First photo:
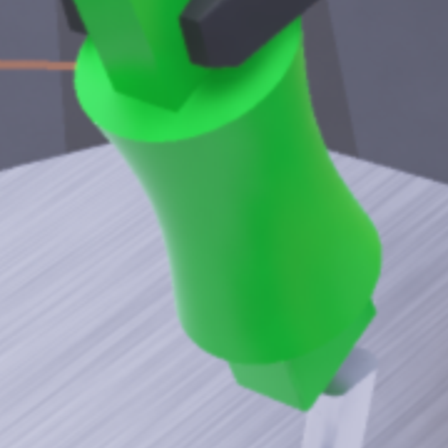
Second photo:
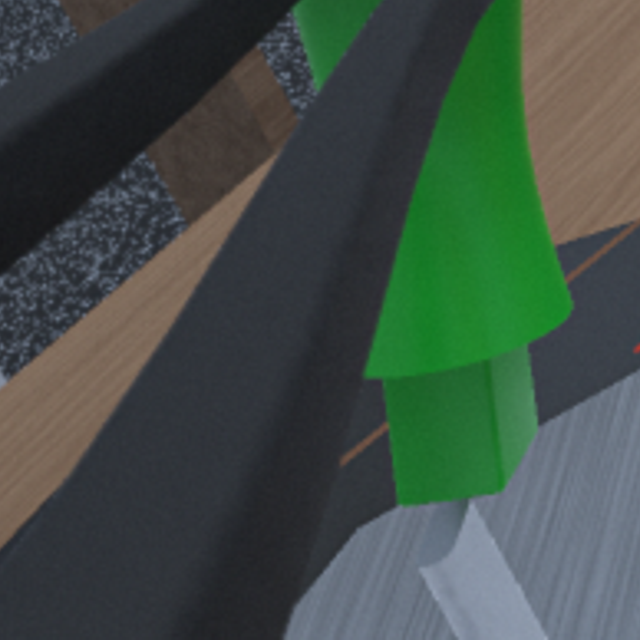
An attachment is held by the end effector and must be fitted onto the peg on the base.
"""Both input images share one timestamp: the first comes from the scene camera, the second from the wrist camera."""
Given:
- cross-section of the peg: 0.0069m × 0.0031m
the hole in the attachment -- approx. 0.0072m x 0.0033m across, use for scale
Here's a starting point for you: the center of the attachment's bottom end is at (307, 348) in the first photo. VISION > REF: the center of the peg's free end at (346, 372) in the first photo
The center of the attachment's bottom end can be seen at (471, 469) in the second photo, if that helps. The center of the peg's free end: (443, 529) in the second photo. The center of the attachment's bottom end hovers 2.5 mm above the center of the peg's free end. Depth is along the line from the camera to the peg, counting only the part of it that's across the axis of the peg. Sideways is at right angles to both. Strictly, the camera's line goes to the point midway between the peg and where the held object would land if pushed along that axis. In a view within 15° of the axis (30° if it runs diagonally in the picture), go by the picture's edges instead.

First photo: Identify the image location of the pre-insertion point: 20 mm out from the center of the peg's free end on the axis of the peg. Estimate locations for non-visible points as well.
(379, 196)

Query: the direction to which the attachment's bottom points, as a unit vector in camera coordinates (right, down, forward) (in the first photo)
[0.31, 0.68, 0.66]

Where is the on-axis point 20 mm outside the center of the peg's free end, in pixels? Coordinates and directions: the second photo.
(322, 313)

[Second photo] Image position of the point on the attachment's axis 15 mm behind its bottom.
(445, 266)

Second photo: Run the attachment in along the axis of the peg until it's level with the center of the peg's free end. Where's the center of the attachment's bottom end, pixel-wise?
(485, 495)

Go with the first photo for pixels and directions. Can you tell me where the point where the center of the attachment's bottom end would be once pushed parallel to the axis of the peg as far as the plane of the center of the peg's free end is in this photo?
(303, 369)

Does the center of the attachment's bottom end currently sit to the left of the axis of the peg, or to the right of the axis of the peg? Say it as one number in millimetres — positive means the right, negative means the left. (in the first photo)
-3.5

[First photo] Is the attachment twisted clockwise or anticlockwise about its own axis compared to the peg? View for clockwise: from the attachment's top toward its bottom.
Anticlockwise

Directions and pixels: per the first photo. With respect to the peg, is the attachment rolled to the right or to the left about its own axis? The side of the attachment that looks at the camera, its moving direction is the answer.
Right

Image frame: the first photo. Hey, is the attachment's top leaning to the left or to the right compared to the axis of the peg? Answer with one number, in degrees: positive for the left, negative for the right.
19

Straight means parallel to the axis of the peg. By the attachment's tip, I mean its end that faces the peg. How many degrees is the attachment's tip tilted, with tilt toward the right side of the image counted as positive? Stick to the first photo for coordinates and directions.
19°

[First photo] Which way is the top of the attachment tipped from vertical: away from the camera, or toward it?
toward

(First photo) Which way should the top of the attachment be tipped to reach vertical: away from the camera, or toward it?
away
